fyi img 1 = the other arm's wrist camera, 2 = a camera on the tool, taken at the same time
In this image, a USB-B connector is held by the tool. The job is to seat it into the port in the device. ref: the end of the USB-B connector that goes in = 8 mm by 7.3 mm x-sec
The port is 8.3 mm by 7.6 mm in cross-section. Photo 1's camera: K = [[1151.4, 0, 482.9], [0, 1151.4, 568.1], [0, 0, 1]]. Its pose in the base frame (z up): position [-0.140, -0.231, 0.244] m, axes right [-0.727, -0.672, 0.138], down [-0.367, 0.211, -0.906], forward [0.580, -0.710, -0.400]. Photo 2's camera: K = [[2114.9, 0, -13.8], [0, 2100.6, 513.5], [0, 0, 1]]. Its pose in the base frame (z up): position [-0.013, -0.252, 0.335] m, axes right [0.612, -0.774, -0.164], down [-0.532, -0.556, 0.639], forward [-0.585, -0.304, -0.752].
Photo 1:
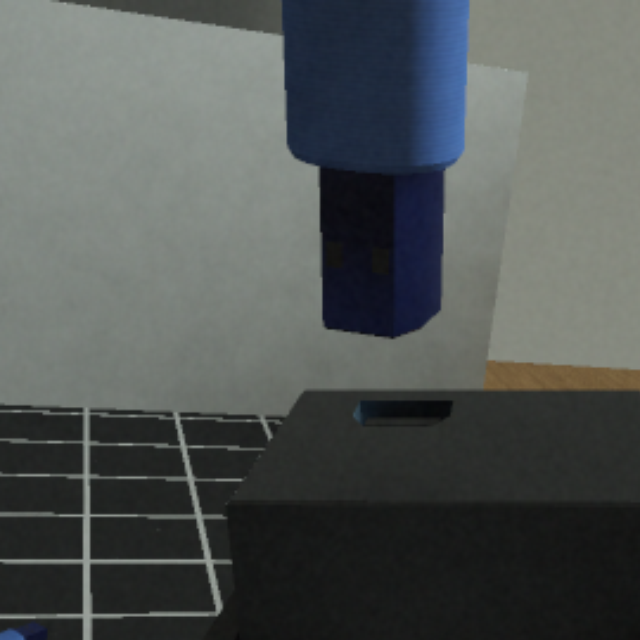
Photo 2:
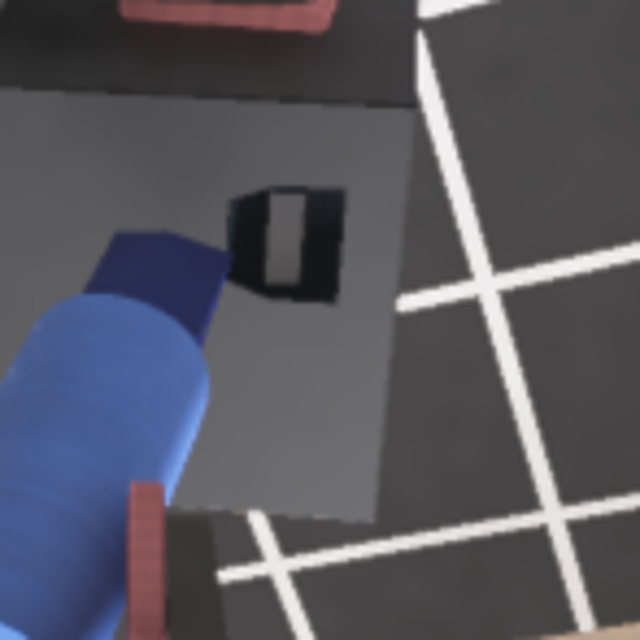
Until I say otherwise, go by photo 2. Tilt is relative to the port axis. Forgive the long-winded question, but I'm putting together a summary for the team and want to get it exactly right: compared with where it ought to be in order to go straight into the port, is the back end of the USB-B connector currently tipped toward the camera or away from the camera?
Away

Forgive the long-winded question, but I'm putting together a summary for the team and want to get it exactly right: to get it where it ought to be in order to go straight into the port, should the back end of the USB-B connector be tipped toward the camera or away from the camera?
Toward

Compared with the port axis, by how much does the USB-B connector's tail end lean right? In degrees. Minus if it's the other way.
-6

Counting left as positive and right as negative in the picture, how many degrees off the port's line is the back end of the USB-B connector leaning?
6°

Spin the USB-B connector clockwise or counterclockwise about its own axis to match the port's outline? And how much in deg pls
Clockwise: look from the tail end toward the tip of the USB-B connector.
counterclockwise, 14°

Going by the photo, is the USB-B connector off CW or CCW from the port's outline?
It's off 14° CW.
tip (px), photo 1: (376, 319)
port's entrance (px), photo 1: (402, 413)
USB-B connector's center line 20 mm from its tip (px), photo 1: (375, 33)
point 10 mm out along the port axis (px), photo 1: (397, 294)
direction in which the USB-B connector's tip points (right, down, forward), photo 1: [-0.05, 0.86, 0.52]
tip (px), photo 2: (161, 286)
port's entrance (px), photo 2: (284, 244)
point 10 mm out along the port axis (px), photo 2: (274, 310)
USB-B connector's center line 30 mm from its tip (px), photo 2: (27, 560)
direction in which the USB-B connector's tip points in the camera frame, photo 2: [0.29, -0.56, 0.78]
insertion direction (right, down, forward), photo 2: [0.18, -0.52, 0.84]
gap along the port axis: 0.009 m
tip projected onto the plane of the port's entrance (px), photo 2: (176, 225)
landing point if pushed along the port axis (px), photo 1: (381, 438)

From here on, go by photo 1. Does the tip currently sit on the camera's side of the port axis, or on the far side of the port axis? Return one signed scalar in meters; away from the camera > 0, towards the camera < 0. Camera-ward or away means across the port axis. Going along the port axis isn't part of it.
-0.007
